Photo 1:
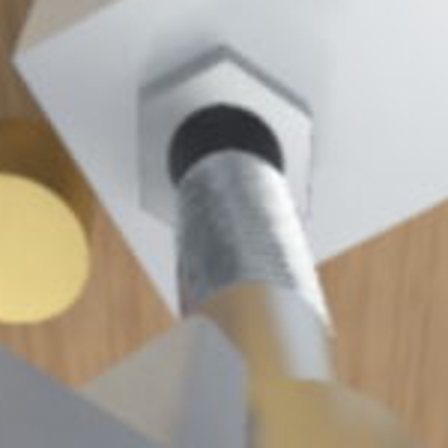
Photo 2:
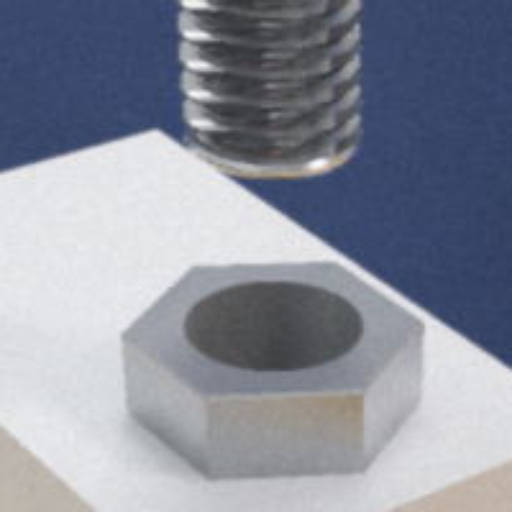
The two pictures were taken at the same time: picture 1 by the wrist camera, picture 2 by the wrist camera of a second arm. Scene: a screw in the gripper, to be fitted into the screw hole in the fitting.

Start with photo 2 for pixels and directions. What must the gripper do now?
It's lined up and straight, so push it straight in.
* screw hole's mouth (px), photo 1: (226, 164)
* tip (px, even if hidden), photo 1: (234, 211)
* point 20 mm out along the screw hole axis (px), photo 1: (233, 203)
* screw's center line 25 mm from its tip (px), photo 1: (244, 271)
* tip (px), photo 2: (273, 141)
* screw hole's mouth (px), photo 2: (274, 324)
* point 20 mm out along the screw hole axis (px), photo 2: (270, 164)
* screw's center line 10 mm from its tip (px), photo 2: (270, 53)
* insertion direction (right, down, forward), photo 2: [-0.04, 0.75, 0.66]
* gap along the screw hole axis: 23 mm
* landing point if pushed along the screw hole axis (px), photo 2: (277, 324)
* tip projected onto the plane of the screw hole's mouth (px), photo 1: (226, 167)
